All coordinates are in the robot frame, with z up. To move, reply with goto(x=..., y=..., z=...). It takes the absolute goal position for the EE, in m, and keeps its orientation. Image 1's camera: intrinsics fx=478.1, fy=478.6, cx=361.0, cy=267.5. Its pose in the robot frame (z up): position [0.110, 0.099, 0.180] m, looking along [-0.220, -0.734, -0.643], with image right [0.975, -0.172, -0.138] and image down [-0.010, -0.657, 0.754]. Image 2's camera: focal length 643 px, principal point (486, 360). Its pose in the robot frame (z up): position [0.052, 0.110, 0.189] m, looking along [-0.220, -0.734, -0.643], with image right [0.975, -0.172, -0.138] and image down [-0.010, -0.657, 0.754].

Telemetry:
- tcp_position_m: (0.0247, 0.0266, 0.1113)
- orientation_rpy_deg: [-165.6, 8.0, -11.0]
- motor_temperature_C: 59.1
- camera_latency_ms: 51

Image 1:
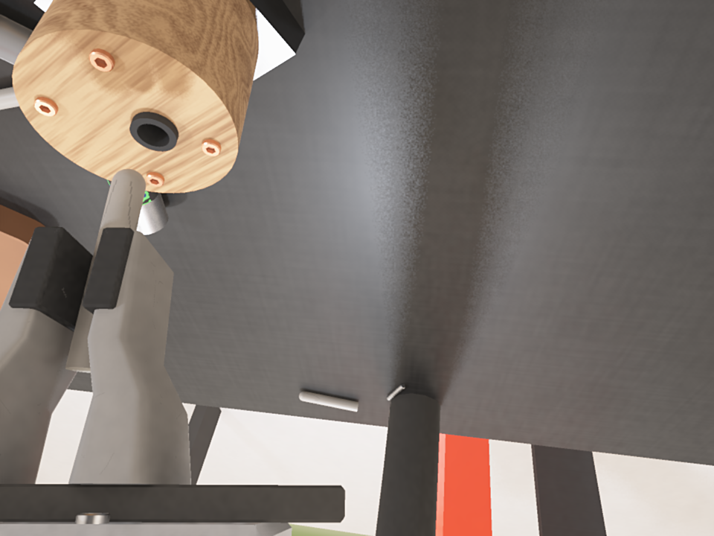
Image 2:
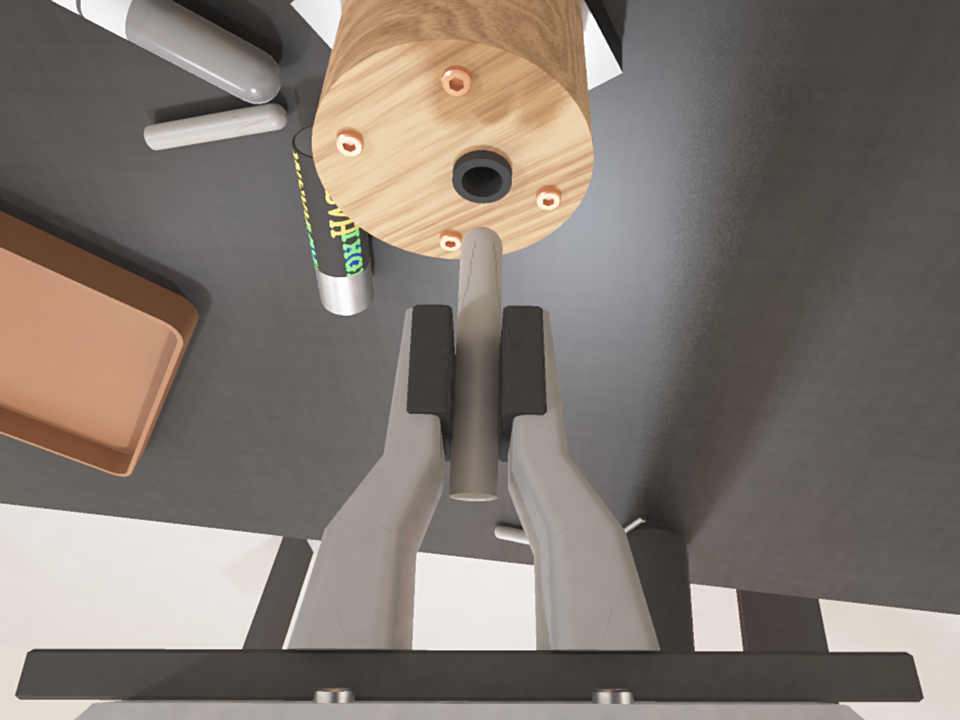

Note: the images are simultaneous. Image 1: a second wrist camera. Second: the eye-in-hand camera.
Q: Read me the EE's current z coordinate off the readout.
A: 0.1113 m
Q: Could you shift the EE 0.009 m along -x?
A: goto(x=0.0157, y=0.0266, z=0.1113)
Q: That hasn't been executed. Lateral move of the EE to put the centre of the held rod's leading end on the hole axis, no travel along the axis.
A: goto(x=0.0231, y=0.0222, z=0.1106)
